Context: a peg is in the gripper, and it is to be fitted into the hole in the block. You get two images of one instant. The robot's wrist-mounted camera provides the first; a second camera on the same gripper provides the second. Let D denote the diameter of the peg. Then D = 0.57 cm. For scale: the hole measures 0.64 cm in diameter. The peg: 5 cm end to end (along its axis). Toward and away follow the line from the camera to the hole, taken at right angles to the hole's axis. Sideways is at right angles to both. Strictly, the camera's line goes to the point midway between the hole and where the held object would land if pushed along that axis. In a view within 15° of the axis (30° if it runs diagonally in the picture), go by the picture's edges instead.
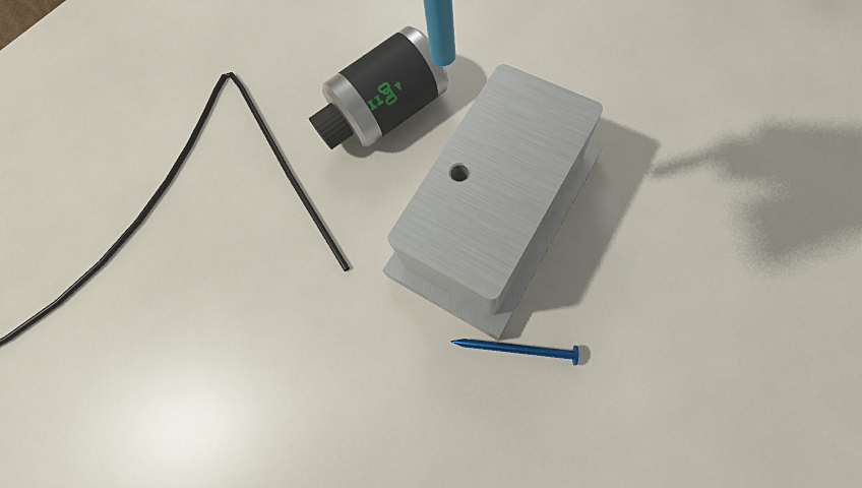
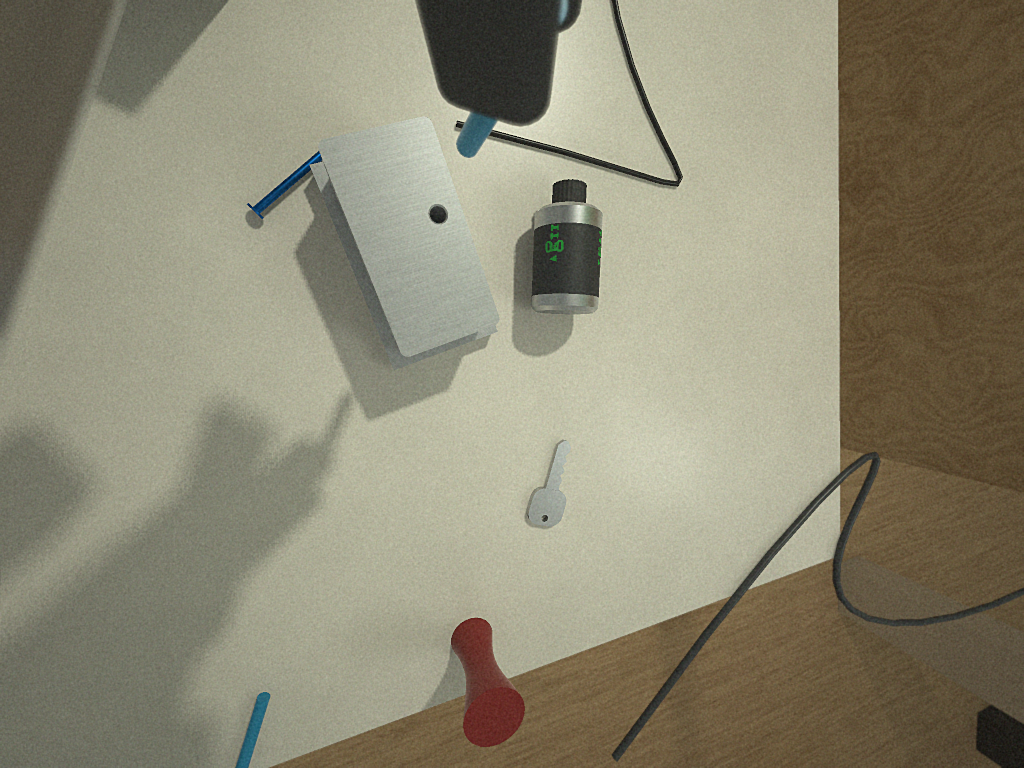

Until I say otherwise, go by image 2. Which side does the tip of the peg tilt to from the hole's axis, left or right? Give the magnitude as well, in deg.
3° left

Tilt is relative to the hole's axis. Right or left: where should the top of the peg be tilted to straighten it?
left

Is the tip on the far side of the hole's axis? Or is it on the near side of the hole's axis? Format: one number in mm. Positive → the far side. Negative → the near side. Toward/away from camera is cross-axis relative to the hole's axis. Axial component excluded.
+1

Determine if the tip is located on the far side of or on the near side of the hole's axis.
Far side

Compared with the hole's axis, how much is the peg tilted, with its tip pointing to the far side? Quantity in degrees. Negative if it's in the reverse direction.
+1
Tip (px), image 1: [443, 56]
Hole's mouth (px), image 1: [459, 172]
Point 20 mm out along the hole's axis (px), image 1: [456, 142]
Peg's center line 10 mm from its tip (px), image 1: [439, 20]
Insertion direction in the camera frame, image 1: [0.10, 0.32, 0.94]
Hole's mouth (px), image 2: [438, 214]
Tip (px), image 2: [467, 145]
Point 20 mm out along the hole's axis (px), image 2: [445, 197]
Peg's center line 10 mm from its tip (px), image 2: [477, 128]
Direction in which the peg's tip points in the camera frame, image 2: [-0.32, -0.15, 0.94]
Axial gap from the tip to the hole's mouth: 58 mm
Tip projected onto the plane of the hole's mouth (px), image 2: [439, 212]
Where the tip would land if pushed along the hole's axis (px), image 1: [457, 172]

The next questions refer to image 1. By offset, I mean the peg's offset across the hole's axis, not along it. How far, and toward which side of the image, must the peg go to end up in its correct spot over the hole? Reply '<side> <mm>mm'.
right 1mm
